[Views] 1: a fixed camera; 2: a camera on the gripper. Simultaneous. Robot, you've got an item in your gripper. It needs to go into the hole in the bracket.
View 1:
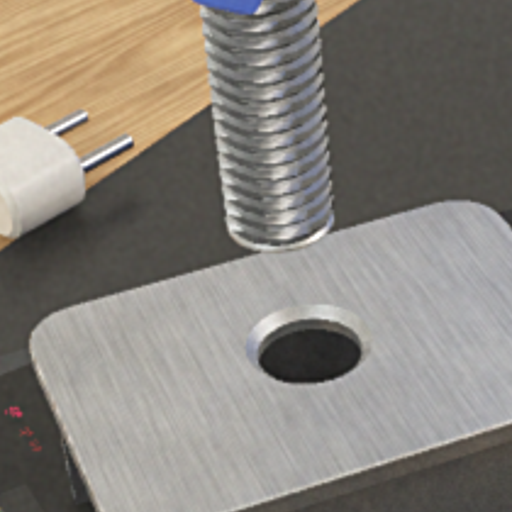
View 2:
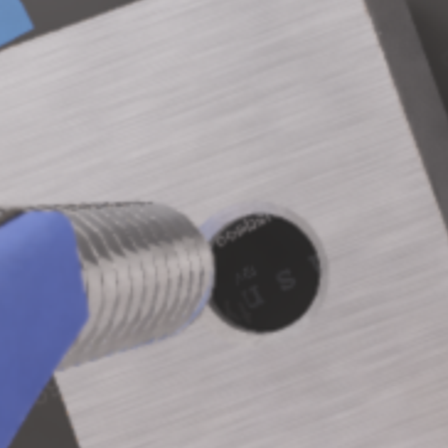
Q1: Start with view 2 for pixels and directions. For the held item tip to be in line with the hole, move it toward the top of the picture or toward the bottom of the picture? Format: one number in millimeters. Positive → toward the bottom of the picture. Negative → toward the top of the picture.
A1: 3.4
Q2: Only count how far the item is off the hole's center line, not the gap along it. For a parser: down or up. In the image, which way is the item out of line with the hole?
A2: up
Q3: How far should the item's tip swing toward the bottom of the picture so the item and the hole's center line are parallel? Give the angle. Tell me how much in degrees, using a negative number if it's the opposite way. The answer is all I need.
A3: 0
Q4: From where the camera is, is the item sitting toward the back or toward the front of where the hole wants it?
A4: back
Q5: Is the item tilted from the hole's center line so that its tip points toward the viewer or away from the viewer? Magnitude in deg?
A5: 0°
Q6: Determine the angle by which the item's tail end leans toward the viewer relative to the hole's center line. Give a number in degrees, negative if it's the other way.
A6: 0
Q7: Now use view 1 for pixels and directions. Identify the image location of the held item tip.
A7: (280, 223)
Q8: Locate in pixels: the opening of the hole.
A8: (308, 343)
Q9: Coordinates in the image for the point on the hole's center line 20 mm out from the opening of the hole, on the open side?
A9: (301, 259)
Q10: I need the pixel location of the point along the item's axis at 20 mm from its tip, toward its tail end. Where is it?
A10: (271, 129)
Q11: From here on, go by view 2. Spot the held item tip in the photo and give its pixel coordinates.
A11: (146, 271)
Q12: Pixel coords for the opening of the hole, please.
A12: (255, 274)
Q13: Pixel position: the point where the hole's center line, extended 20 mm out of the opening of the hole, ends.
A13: (203, 285)
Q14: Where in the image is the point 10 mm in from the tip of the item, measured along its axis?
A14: (109, 277)
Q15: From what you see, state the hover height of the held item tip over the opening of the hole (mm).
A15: 30.7
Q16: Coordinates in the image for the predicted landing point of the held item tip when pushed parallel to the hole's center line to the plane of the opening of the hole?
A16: (235, 257)
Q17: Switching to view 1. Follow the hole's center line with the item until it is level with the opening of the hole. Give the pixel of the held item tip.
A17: (294, 355)
